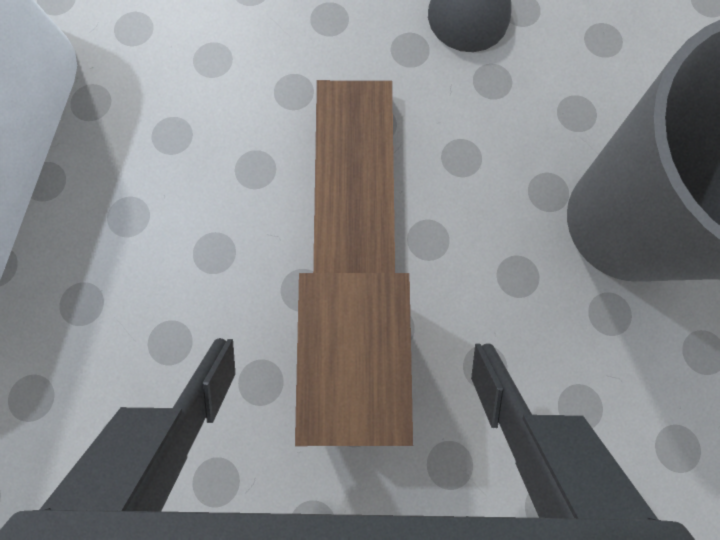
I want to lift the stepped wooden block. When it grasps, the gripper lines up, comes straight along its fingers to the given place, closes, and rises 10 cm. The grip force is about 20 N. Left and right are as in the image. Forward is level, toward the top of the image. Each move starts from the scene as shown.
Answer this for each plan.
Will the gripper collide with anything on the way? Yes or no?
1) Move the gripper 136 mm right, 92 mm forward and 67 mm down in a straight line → Yes
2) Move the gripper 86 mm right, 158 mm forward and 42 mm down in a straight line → Yes
